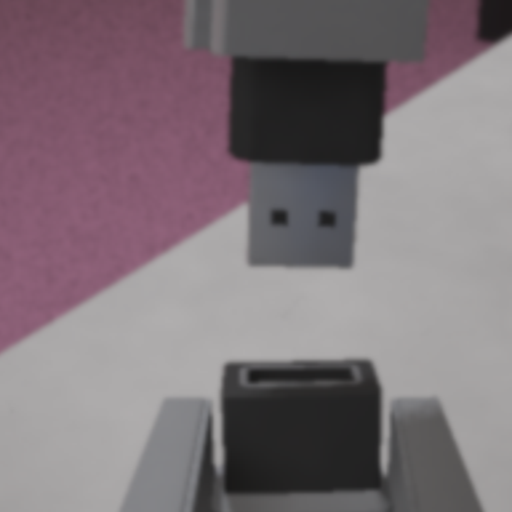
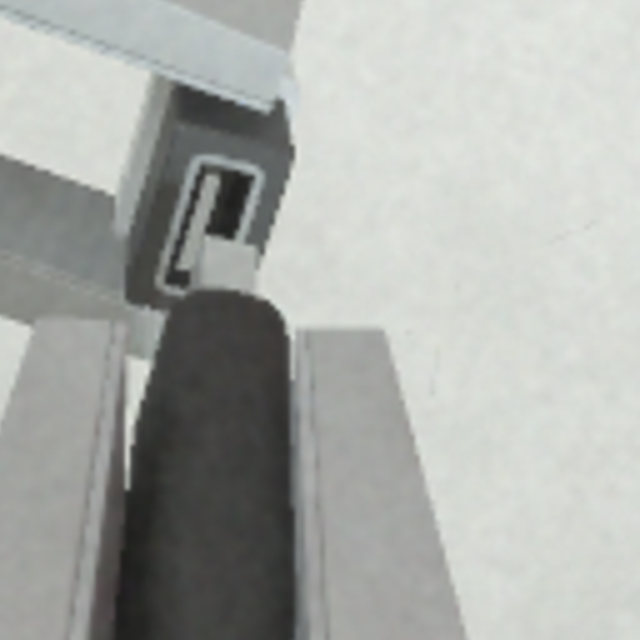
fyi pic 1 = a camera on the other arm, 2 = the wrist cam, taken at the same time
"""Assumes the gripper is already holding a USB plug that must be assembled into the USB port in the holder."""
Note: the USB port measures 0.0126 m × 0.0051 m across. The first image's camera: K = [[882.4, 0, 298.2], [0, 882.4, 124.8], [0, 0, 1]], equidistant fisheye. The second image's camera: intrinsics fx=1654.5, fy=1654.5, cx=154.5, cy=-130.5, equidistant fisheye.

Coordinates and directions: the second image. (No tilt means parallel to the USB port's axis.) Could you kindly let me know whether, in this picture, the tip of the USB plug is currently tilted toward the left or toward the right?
The tip is tilted toward the right.
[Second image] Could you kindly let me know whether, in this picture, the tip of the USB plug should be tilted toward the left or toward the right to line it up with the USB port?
The tip should be tilted toward the left.
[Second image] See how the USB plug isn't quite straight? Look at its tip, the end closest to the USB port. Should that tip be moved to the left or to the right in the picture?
Left
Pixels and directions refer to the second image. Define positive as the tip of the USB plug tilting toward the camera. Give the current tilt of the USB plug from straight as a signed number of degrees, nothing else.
2
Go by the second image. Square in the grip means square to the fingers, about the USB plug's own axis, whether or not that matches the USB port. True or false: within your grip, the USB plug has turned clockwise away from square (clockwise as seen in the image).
True
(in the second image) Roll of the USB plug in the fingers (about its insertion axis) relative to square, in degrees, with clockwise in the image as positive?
13°
